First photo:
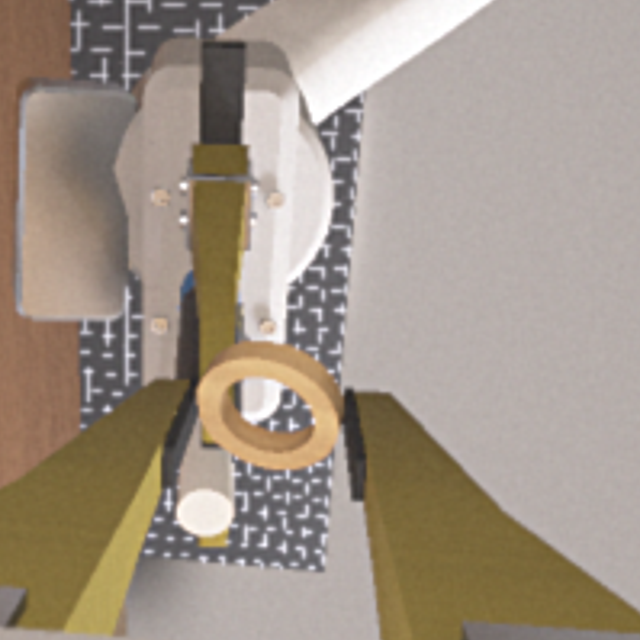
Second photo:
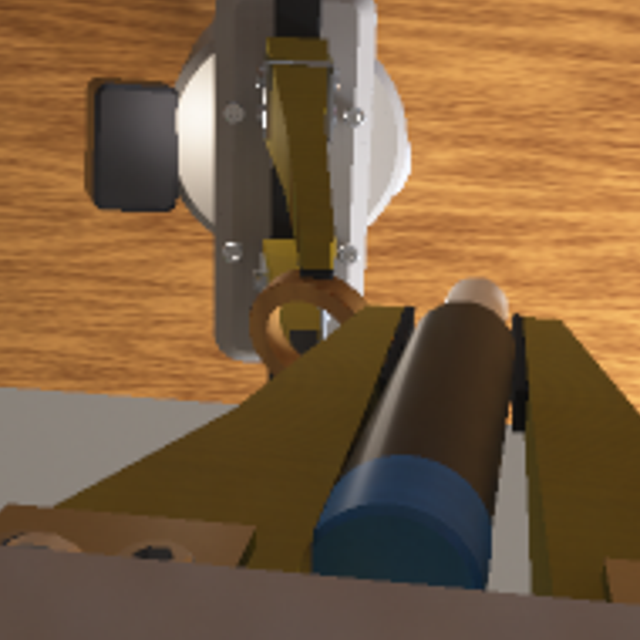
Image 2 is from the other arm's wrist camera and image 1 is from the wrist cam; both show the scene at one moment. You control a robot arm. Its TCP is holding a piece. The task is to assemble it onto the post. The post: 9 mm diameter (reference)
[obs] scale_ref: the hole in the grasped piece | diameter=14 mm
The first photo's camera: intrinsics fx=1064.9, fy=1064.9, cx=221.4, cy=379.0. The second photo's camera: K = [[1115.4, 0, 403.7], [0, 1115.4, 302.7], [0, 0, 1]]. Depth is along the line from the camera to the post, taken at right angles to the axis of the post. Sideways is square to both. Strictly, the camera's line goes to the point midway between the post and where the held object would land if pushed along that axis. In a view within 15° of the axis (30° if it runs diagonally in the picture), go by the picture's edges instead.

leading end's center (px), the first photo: (274, 396)
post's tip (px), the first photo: (205, 513)
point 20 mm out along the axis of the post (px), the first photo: (203, 596)
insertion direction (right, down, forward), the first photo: [0.00, -0.49, 0.87]
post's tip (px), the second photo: (476, 307)
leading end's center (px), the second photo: (307, 341)
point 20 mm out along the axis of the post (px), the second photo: (485, 278)
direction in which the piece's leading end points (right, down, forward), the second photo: [-0.36, 0.48, -0.80]
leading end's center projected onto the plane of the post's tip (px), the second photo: (298, 353)
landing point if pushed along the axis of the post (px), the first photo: (272, 374)
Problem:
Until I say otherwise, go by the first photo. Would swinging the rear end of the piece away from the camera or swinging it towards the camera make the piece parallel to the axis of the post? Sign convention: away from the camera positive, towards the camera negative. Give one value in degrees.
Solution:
-12
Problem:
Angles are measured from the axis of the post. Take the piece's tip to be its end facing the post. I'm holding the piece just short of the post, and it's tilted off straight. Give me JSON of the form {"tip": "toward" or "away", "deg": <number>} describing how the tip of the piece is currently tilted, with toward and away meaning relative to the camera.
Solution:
{"tip": "toward", "deg": 12}
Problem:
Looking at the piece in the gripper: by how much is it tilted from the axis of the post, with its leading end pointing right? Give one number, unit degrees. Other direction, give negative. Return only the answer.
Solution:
18
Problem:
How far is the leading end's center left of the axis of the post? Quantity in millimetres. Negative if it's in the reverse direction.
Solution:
-11
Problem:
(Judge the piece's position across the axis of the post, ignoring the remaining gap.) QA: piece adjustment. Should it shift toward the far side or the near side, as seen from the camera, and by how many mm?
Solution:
Far side, 25 mm
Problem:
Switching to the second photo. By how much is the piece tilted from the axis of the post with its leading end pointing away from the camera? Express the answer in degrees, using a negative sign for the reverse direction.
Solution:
21
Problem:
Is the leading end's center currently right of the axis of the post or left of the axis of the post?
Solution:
left
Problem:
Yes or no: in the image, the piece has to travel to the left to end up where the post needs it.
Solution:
No
